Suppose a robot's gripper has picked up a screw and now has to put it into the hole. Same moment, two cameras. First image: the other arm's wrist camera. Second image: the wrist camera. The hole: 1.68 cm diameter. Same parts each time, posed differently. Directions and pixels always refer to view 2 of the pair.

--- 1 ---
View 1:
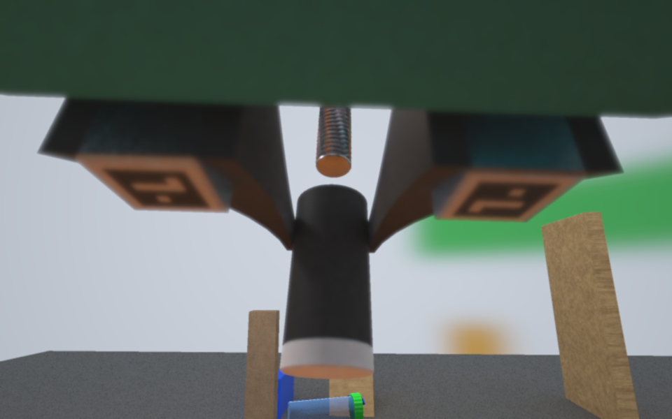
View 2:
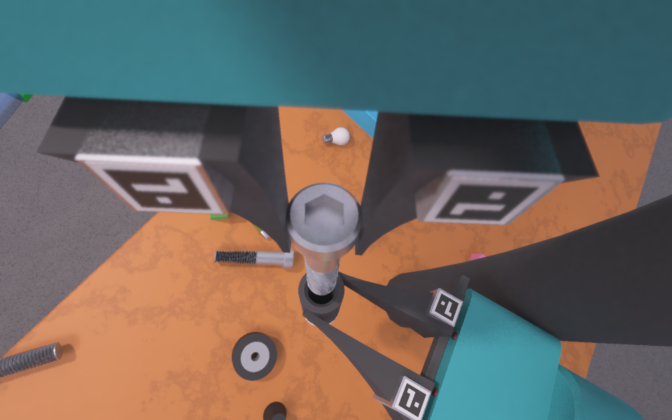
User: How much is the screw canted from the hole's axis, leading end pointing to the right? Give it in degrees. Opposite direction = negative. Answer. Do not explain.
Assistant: 0
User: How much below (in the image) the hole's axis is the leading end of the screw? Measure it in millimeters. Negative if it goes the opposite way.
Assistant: 0.0
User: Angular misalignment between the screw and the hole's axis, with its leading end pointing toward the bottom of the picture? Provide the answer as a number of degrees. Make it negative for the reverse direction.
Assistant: 0
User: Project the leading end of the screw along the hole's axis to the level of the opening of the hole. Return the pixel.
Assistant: (321, 289)
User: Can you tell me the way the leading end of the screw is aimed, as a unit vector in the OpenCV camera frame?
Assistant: [-0.05, 0.44, 0.89]

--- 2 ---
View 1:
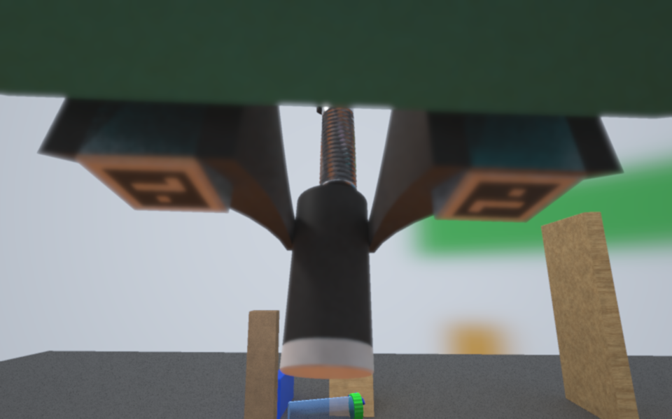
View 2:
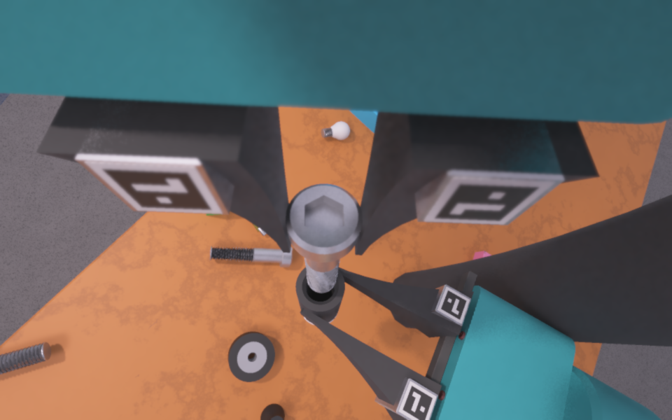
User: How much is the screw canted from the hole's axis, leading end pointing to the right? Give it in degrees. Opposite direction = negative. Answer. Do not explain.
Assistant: 0
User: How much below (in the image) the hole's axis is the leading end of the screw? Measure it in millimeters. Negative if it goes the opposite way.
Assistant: -2.2
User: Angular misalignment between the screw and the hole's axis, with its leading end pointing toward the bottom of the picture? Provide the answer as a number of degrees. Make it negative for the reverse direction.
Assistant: -1
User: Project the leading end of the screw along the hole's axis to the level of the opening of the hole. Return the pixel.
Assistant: (321, 282)
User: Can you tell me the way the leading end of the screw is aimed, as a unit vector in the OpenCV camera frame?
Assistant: [-0.05, 0.43, 0.90]

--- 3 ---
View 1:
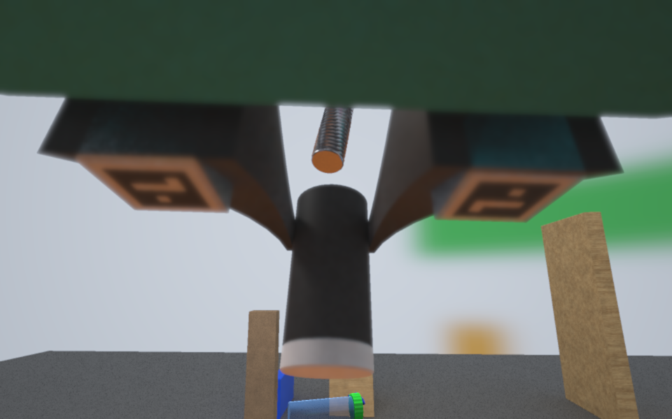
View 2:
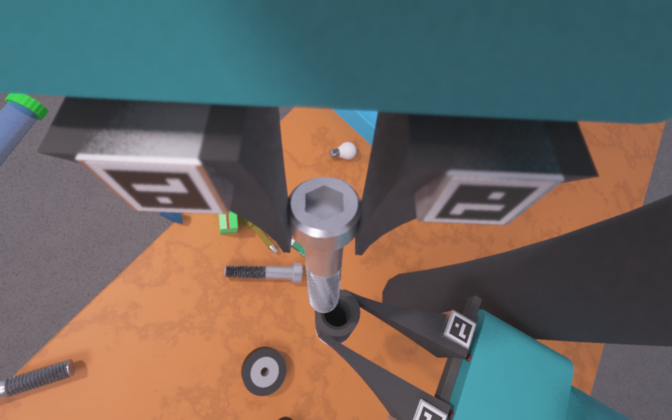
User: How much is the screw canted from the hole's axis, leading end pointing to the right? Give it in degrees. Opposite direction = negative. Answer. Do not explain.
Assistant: 1
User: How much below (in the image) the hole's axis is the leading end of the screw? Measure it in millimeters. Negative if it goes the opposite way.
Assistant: -1.4
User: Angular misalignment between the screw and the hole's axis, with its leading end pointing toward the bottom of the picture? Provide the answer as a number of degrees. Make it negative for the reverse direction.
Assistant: 9
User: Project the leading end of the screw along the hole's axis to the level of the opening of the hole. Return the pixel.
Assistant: (323, 309)
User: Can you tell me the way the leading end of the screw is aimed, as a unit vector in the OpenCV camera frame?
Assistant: [-0.03, 0.59, 0.81]
